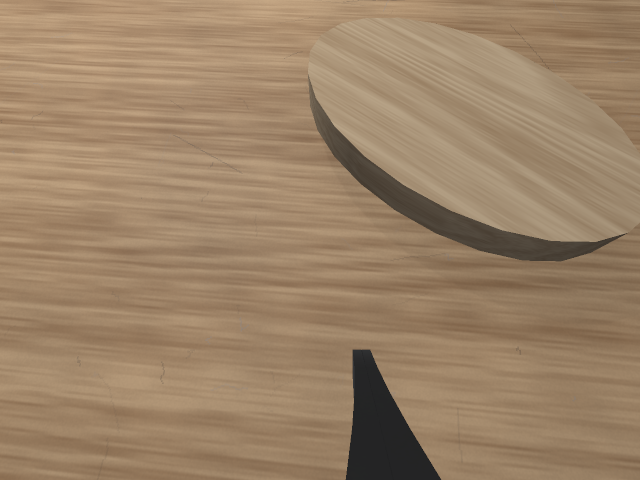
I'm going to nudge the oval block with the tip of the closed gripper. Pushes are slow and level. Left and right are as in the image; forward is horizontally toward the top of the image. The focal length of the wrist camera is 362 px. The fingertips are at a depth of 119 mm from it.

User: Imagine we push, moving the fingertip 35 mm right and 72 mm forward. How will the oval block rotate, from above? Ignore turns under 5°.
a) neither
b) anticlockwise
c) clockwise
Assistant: a
